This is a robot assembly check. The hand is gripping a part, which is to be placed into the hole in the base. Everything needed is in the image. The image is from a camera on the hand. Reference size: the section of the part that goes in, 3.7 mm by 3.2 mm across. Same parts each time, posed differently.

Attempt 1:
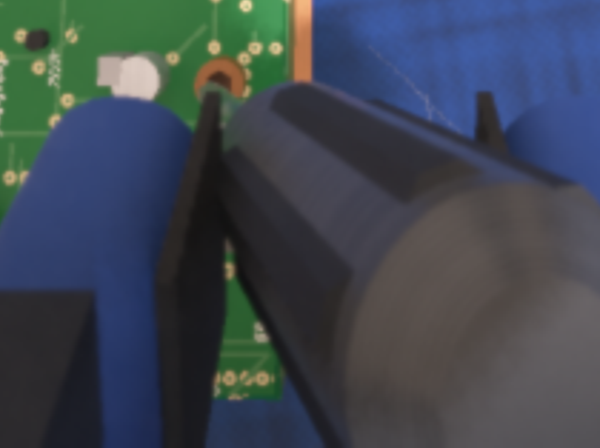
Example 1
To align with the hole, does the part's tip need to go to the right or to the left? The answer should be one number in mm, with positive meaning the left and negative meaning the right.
0.0
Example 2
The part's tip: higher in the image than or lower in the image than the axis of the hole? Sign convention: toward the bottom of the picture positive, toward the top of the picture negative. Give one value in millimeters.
0.1
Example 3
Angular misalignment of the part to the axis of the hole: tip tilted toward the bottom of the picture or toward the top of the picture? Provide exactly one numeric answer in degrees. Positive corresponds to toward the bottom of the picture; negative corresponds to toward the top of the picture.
0
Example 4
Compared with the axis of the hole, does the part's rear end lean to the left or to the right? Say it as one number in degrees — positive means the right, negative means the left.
16
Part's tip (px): [210, 94]

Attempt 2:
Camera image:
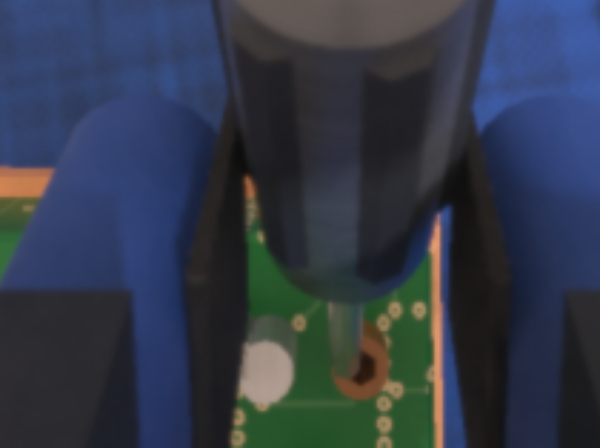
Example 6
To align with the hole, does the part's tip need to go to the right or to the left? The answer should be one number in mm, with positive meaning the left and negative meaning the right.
-1.8
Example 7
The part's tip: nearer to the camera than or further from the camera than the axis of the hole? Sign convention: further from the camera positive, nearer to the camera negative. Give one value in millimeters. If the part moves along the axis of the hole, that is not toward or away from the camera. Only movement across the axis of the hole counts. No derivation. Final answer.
-0.9
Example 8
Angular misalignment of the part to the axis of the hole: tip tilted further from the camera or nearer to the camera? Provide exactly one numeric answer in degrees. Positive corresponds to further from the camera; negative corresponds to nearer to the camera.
33
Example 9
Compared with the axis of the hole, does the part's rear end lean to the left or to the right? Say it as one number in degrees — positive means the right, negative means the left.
1
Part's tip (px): [345, 364]

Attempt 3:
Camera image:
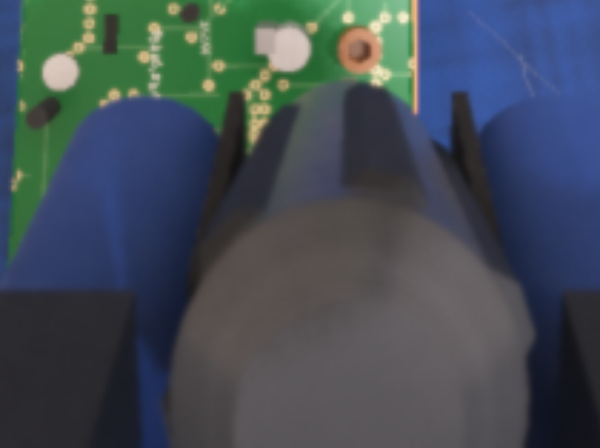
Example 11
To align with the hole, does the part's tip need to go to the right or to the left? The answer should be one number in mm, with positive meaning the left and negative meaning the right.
-2.8
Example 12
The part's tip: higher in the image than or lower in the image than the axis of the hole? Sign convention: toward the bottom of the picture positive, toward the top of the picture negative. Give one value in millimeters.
1.6
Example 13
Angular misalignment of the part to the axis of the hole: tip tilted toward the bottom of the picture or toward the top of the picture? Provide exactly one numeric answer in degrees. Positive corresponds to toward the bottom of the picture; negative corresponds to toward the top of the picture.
3
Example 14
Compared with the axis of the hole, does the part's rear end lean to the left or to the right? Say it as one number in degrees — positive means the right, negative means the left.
-2
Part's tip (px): [348, 88]

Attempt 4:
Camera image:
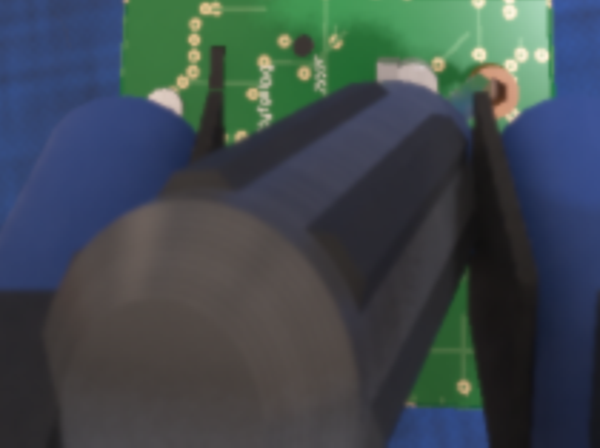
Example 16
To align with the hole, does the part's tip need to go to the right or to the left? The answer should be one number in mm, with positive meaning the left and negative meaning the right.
-2.6
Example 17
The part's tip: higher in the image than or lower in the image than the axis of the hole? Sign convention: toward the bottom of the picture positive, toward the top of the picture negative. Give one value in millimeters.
-1.8
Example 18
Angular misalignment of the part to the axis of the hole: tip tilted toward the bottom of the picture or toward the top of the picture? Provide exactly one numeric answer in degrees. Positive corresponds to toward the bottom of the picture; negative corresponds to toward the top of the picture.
0
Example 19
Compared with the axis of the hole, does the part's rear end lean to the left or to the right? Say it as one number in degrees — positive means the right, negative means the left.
-12
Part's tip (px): [479, 86]
